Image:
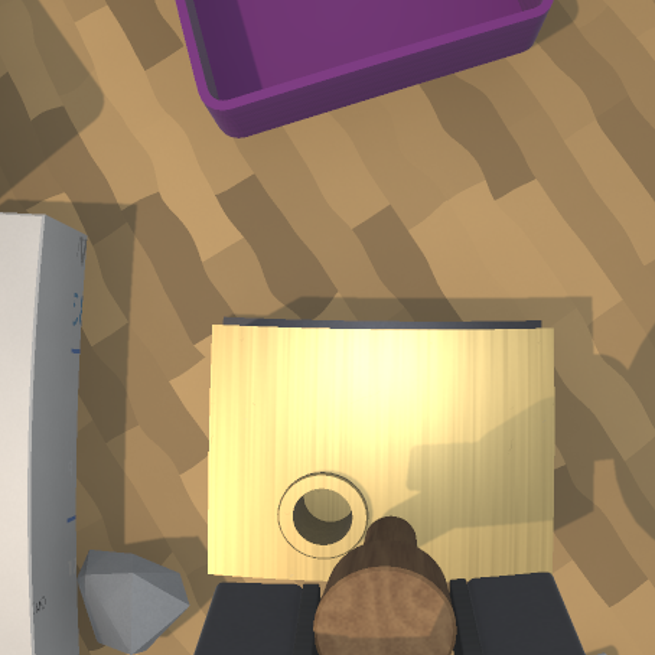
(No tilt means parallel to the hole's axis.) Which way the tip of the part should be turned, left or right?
It should be turned to the left.

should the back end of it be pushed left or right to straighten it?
right

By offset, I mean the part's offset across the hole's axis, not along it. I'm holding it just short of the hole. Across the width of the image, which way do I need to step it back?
To the left.

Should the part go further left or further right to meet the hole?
left

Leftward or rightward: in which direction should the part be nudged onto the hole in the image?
Leftward

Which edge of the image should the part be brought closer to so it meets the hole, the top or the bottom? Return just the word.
top

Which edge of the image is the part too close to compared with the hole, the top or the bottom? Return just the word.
bottom
